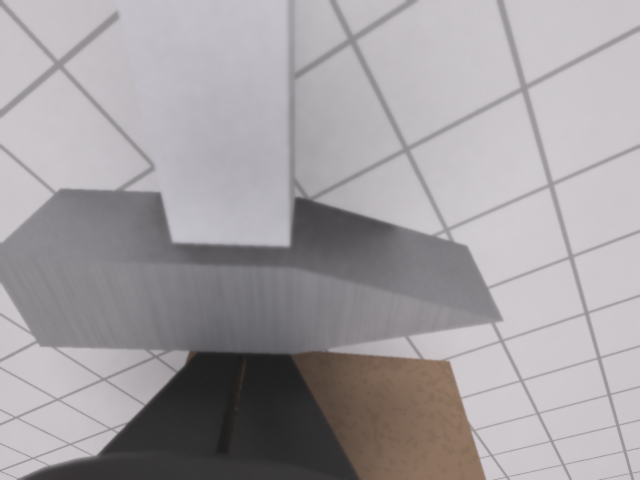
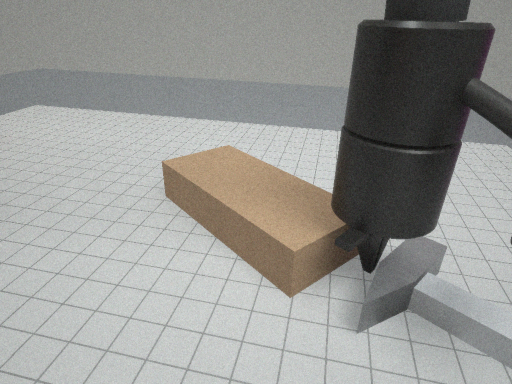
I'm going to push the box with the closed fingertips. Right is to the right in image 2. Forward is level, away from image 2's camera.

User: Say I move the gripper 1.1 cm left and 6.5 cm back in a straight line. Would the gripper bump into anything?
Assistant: Yes.
